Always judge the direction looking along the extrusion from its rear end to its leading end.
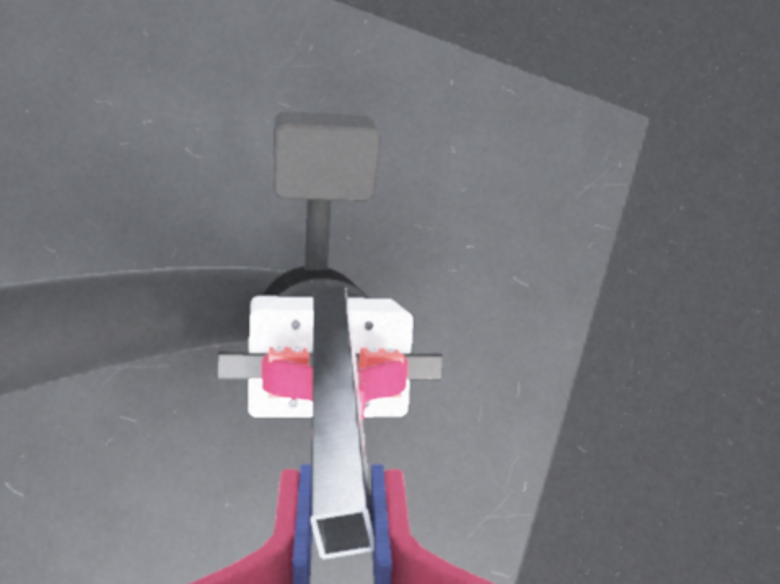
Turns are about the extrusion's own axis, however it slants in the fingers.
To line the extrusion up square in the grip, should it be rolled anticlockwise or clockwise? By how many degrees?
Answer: Clockwise, 11°
